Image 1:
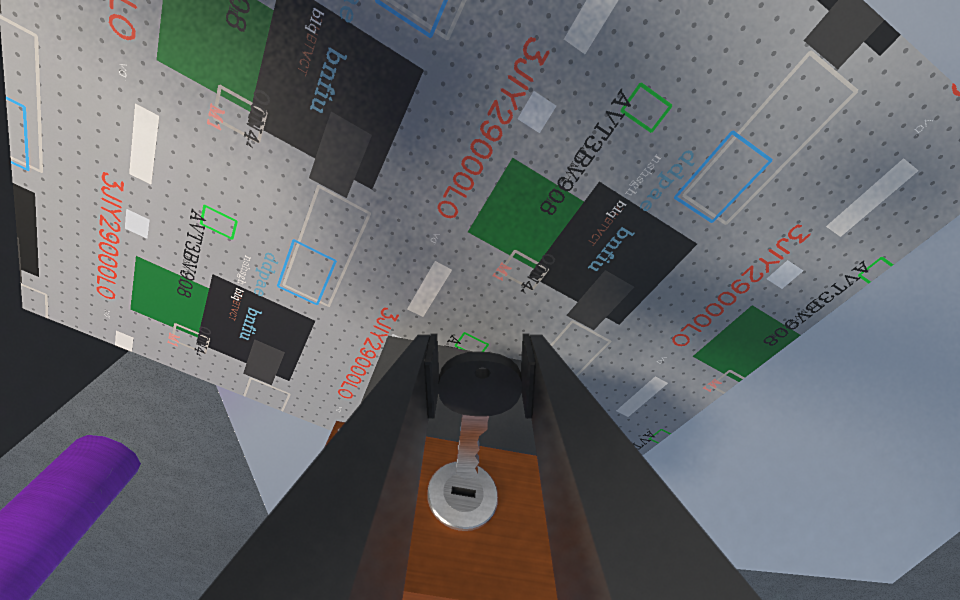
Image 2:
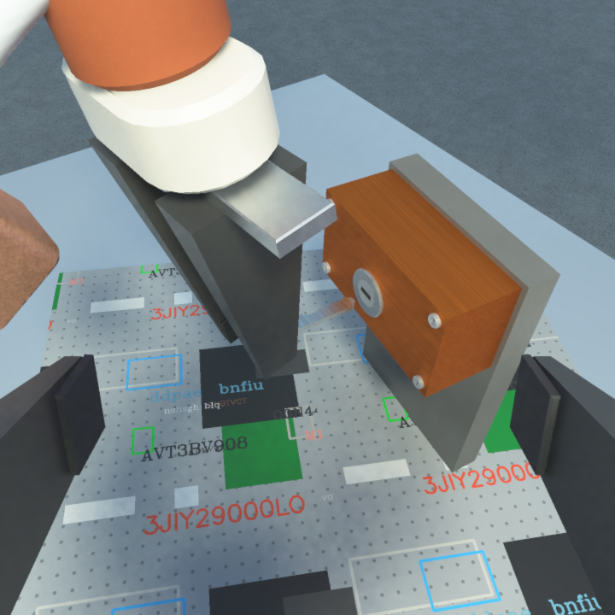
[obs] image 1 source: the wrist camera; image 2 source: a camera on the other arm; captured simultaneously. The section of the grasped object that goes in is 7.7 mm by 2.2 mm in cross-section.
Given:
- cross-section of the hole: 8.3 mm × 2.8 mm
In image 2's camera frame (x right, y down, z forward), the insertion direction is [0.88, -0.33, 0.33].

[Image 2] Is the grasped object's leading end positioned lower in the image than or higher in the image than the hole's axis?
Lower

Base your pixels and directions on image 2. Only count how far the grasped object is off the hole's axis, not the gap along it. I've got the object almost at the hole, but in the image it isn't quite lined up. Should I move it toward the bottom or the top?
top

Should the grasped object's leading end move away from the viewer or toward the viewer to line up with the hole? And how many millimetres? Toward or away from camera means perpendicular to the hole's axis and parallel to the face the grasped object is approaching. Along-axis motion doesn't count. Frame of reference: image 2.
Toward, 1.3 mm

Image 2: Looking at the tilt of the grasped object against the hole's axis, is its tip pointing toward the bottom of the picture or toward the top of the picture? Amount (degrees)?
Up, 1°

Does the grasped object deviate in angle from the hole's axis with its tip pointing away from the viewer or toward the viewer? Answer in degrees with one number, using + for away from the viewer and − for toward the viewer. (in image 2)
6

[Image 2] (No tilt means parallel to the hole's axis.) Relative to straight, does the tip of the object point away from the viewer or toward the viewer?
away
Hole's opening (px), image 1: (463,492)
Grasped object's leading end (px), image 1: (467,475)
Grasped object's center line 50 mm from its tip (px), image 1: (482,371)
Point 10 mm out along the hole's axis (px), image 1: (468,474)
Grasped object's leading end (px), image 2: (353,300)
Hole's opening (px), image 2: (365,293)
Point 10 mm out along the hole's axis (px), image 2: (347,300)
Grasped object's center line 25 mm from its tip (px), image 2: (307,319)
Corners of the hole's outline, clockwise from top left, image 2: (361,285), (370,297), (370,301), (360,289)
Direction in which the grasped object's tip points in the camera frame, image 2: [0.84, -0.34, 0.43]
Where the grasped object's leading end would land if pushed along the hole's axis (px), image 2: (365,296)
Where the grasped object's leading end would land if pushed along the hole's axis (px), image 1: (463,487)
